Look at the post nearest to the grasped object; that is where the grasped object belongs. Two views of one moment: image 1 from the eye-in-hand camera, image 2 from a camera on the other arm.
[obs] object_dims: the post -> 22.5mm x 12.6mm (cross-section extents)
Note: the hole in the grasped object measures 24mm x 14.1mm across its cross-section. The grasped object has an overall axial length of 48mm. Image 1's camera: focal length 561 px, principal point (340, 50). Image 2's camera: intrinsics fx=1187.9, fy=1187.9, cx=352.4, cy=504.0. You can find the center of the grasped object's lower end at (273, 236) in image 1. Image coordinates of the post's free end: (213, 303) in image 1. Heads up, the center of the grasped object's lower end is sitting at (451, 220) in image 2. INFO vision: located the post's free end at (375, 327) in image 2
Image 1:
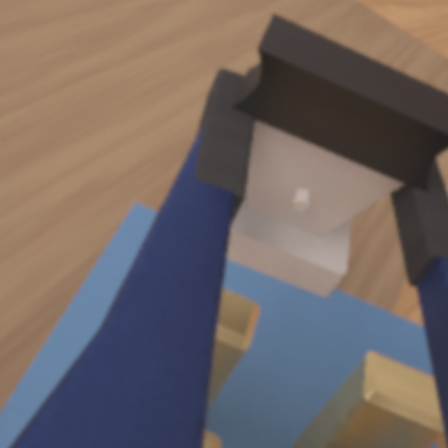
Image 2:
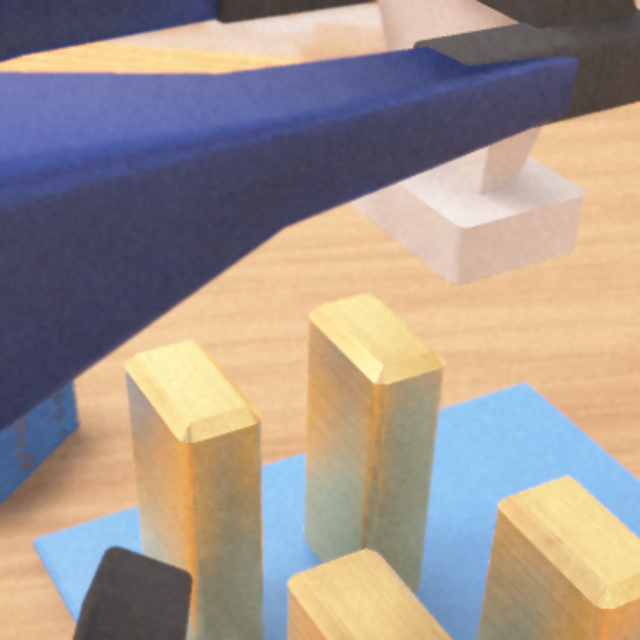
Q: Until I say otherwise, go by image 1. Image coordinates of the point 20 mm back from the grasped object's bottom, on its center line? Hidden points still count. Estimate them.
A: (307, 177)
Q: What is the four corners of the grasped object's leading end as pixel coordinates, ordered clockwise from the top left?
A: (222, 179), (338, 227), (329, 299), (195, 247)
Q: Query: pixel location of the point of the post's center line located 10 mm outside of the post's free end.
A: (227, 277)
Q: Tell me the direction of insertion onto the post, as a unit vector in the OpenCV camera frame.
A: [-0.42, 0.78, 0.46]
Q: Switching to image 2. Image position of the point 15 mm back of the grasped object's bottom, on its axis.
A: (462, 118)
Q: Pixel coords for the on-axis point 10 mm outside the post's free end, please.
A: (379, 269)
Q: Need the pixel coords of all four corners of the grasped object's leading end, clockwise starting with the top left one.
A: (331, 192), (448, 163), (579, 251), (455, 288)
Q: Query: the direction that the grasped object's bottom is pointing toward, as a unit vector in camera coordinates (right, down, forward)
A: [-0.04, 0.76, 0.65]
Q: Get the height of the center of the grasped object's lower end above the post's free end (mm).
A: 19
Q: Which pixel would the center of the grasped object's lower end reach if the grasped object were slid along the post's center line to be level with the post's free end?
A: (439, 332)
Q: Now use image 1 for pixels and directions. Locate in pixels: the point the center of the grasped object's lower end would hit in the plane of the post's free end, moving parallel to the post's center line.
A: (244, 284)
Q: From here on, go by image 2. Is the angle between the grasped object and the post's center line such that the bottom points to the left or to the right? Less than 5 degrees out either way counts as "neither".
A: neither
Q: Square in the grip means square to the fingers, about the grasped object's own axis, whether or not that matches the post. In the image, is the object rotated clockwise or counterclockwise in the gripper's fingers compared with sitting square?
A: clockwise
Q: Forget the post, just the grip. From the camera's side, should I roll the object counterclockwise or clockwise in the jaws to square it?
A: counterclockwise
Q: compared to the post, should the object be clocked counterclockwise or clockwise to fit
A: clockwise
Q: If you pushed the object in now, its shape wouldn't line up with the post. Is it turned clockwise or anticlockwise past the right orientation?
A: It's turned anticlockwise past it.
